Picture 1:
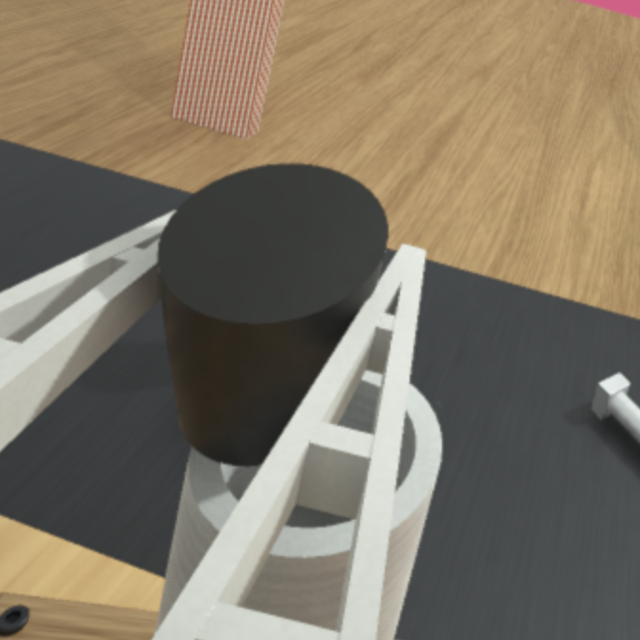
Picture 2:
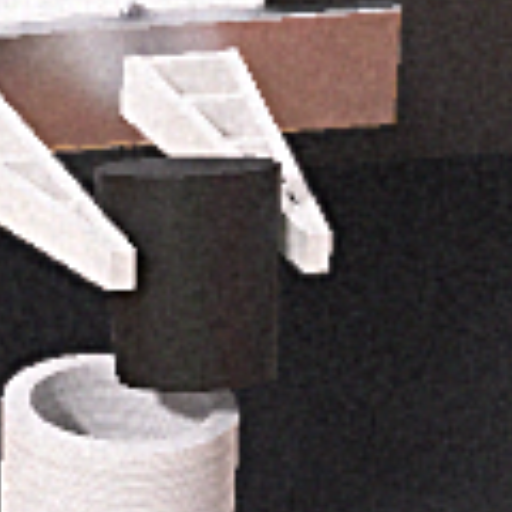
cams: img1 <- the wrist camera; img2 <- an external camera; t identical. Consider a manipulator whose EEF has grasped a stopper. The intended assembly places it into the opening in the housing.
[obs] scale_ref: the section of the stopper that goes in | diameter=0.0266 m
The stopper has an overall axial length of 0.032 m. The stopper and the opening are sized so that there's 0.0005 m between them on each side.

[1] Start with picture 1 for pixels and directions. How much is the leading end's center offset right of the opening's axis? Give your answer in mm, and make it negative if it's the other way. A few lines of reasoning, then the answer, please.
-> Leading end at [269, 385], opening at [323, 442]
Gap along the axis ≈ 4.2 mm
Pushed straight in, it lands at [264, 408]
Its miss has a component of 66.7 px left
Scale that way ≈ 6.99 px/mm
Offset = 66.7 / 6.99 = 9.5 mm
Answer: -9.5
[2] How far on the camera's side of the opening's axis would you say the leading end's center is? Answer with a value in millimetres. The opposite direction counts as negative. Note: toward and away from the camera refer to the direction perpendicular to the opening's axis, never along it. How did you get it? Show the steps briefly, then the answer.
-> Picture 1: leading end at [269, 385], opening at [323, 442]
Picture 2: leading end at [196, 377], opening at [120, 401]
Let g be the gap along the axis, d the offset away from picture 1's camera, and s the offset to the right in picture 1
s ≈ -9.5 mm
In picture 1 it looks 6.9 mm out along the axis: 0.72 g + 0.7 d + 0.03 s = 6.9
In picture 2 it looks 4.2 mm out along the axis: 0.91 g - 0.33 d - 0.25 s = 4.2
Solving: g = 4.2 mm, d = 6.0 mm
Answer: -6.0
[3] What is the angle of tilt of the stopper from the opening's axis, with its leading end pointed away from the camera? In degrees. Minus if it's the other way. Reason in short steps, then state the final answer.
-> If it were straight, the stopper would be seen about 49° from end-on
It's seen about 35° from end-on
Its top leans 49 - 35 = 14° towards the camera, so its leading end points away from the camera
Answer: 14
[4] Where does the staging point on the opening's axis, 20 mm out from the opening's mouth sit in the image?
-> [350, 327]
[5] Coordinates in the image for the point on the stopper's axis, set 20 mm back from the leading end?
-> [275, 294]
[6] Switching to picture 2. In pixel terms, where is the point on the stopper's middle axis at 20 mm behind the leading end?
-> [190, 243]
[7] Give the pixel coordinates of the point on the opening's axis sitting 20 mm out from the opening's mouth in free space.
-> [125, 276]
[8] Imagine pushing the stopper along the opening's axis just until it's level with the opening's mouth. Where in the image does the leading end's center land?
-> [195, 403]
